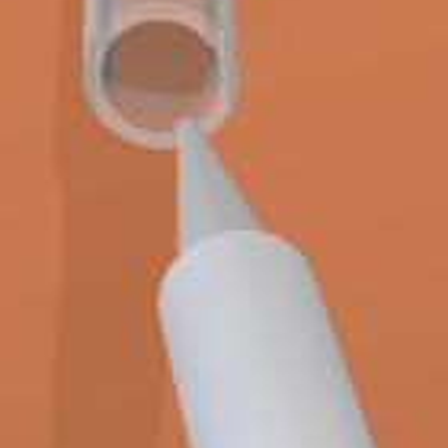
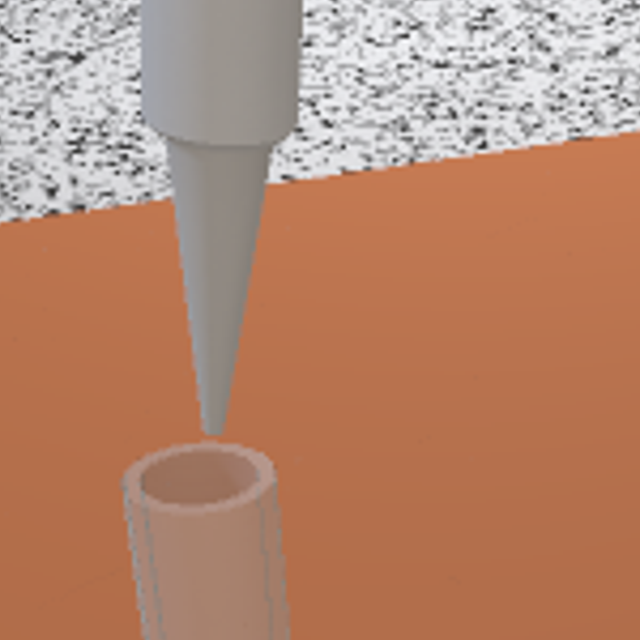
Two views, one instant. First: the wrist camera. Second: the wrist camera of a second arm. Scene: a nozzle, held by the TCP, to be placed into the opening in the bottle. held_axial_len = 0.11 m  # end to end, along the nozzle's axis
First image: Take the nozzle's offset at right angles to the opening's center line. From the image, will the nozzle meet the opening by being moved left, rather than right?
Yes
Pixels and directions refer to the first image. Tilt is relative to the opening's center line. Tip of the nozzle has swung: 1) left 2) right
1
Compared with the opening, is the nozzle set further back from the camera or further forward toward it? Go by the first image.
Further back
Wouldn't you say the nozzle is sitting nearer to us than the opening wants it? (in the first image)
No
